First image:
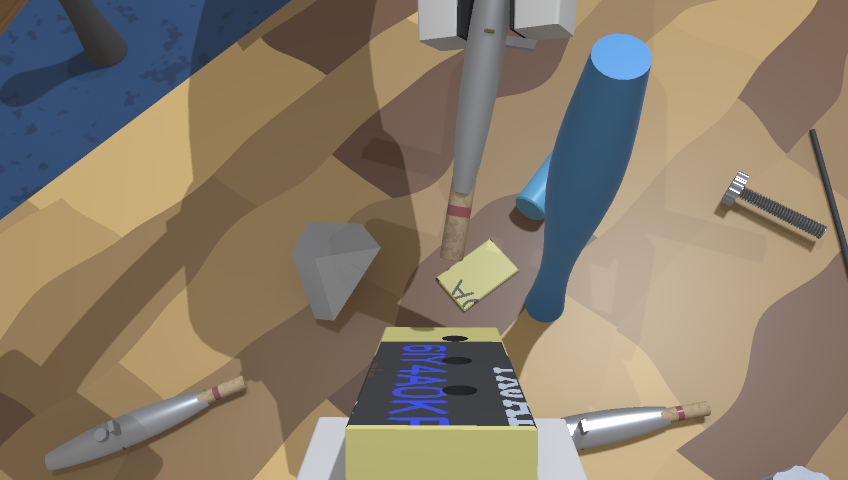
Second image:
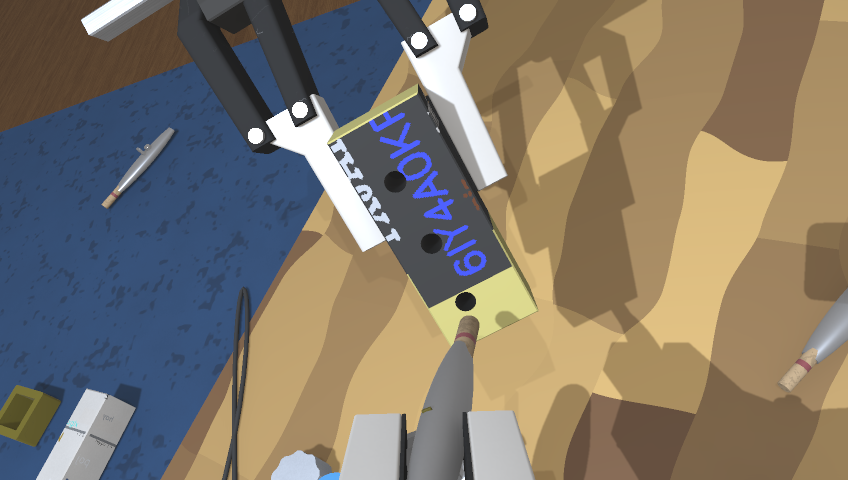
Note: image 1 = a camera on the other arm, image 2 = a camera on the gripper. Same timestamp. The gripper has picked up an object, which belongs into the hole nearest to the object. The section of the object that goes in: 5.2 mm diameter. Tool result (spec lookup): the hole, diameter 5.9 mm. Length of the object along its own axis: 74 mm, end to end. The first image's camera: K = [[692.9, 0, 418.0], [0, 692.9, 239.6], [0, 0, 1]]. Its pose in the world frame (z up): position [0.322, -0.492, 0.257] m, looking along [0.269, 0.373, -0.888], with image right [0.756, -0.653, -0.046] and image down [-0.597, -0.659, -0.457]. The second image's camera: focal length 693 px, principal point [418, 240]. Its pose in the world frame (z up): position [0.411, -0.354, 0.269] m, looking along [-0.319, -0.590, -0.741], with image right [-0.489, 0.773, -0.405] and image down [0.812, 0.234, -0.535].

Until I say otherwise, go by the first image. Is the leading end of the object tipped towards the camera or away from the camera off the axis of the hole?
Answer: away
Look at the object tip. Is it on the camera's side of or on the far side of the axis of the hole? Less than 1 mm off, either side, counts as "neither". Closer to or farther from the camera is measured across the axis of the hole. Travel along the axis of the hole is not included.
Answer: camera's side
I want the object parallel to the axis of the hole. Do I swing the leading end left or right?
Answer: right
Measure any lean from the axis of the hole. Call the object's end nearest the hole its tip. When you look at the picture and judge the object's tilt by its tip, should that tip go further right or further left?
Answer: The tip should go further right.
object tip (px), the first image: [451, 258]
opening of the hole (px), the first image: [455, 338]
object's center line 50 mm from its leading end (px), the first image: [489, 23]
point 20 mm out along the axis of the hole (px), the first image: [455, 248]
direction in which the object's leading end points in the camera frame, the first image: [-0.15, 0.98, 0.16]
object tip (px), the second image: [469, 324]
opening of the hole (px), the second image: [465, 301]
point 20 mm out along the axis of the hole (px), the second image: [470, 334]
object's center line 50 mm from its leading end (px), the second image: [440, 443]
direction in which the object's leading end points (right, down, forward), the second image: [0.18, -0.34, 0.93]
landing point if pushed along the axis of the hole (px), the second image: [465, 295]
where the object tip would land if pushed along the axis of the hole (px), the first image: [451, 340]
